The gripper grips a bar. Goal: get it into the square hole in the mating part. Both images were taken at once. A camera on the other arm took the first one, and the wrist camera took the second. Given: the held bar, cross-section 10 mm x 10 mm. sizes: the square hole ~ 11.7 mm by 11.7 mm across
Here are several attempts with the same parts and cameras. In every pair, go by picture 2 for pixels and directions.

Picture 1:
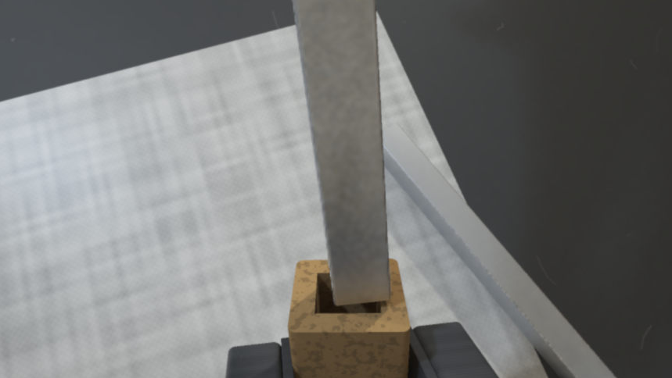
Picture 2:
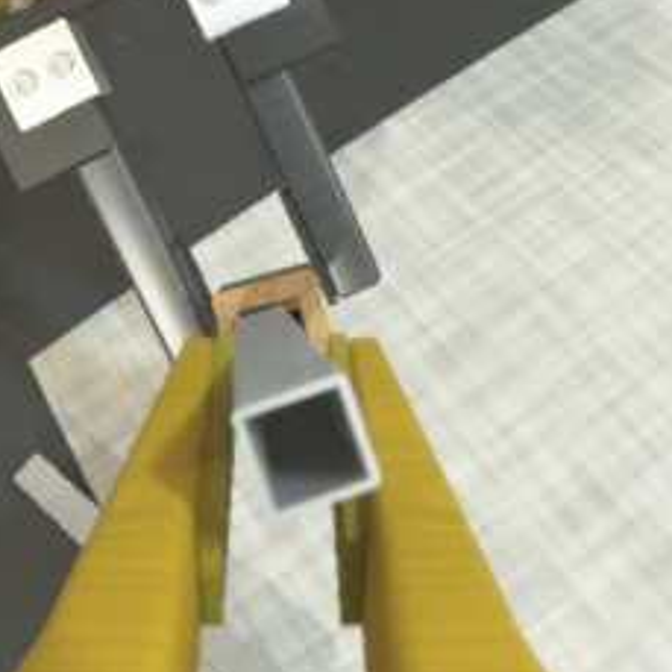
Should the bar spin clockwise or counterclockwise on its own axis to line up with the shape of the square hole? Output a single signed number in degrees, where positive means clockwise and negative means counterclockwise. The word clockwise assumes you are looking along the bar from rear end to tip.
4.3

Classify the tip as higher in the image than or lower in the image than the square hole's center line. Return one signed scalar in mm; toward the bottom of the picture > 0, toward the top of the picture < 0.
0.6

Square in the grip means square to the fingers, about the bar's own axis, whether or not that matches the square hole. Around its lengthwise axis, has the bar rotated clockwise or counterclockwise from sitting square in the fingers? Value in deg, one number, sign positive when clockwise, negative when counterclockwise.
-19.3

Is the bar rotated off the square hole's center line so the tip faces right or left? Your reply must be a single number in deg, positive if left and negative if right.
2.9
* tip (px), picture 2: (264, 337)

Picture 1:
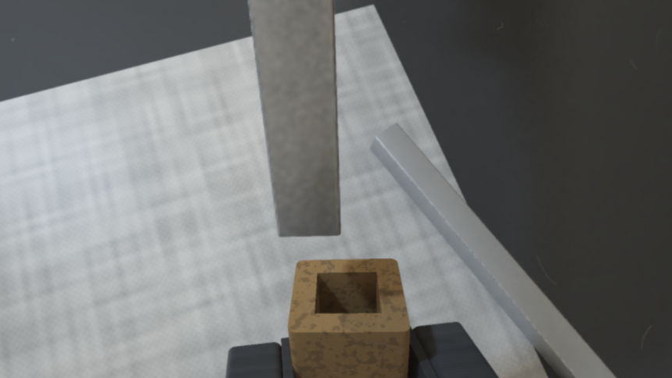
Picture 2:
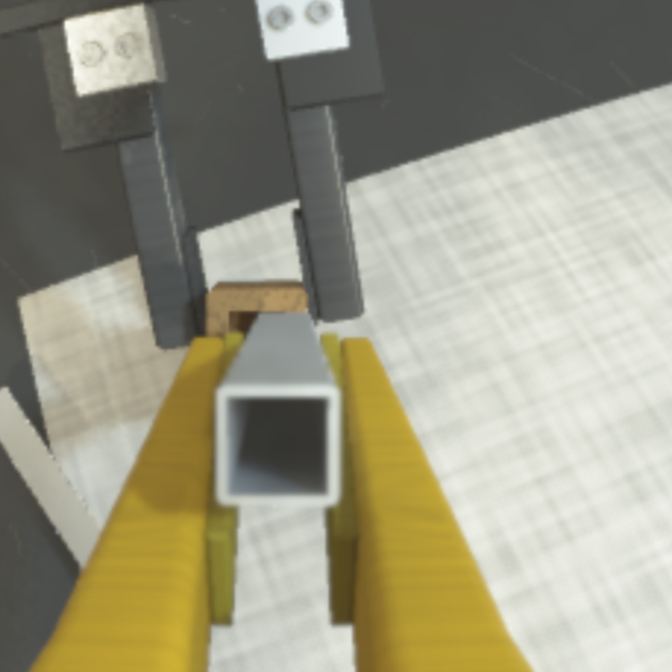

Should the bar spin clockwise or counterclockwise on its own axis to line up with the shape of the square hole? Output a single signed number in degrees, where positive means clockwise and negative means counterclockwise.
0.0

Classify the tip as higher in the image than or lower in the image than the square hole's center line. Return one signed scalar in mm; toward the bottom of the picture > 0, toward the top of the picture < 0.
-2.3

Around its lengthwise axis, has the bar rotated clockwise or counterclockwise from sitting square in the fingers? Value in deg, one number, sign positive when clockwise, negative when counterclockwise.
0.0

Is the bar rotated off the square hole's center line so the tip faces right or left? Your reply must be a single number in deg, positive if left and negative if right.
-0.4
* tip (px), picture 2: (284, 338)

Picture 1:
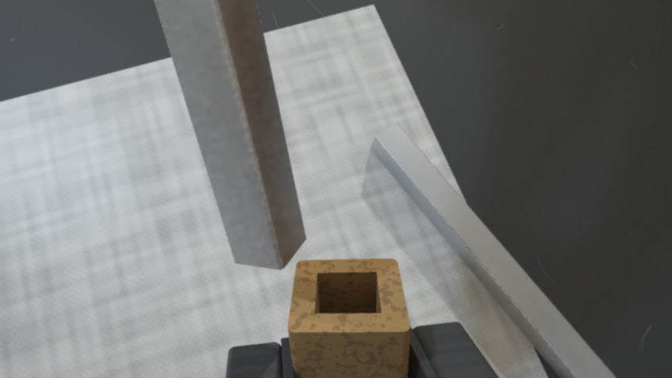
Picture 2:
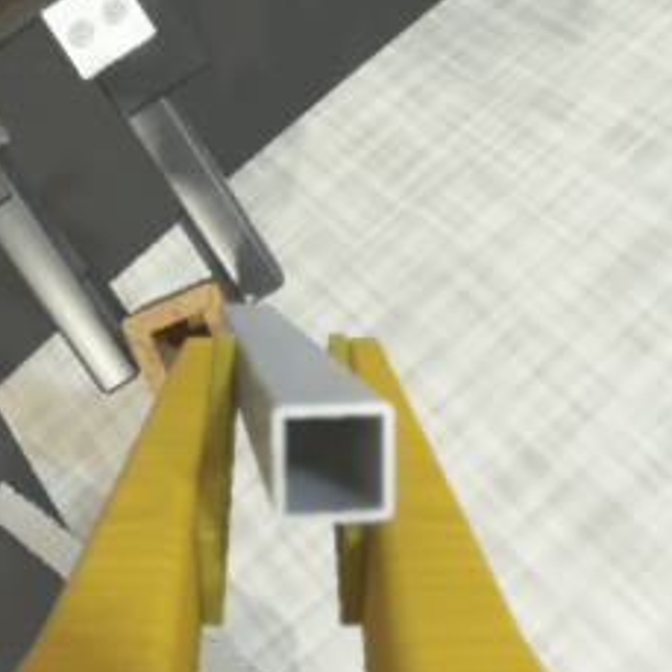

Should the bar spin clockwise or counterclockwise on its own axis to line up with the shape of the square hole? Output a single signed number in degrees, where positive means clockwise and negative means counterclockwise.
-21.4

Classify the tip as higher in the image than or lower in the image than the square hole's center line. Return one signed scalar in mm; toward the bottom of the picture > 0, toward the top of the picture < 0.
-5.1

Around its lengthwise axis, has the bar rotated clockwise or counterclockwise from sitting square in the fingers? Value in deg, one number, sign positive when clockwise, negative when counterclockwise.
-1.1

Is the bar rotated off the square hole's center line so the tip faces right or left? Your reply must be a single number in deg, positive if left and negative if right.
5.6
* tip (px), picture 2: (245, 330)

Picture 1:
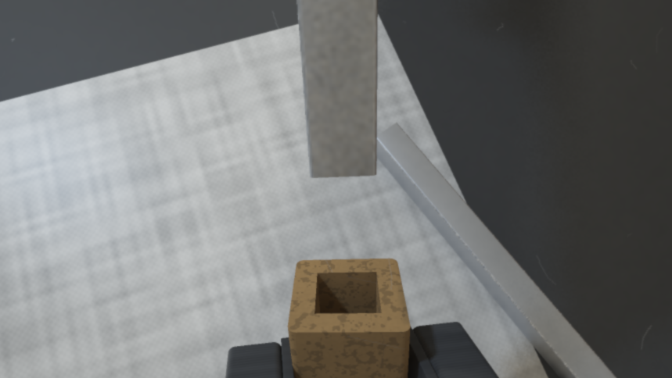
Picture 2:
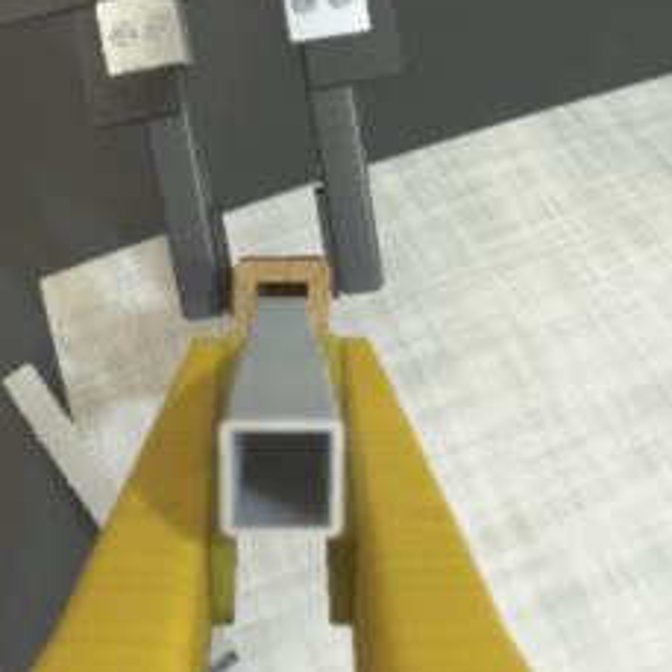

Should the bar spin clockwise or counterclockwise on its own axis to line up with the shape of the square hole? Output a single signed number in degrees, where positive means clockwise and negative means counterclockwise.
0.0

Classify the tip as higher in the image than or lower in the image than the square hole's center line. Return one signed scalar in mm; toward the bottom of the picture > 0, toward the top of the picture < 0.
0.0

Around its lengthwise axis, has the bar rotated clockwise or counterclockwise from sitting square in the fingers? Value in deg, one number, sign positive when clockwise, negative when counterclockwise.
0.0

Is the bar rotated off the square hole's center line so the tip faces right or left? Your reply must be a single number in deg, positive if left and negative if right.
0.0
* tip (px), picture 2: (281, 323)
